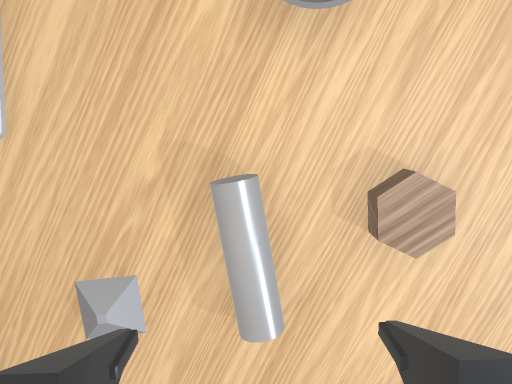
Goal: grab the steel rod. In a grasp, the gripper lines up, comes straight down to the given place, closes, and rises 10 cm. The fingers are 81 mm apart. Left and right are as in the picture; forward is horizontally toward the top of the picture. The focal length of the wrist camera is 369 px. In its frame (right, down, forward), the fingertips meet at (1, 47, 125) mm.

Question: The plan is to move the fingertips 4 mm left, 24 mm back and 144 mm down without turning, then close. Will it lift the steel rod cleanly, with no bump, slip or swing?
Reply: Yes

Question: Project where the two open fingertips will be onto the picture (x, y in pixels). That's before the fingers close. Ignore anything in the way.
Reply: (194, 257) and (304, 253)

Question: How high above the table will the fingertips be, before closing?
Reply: 16 mm
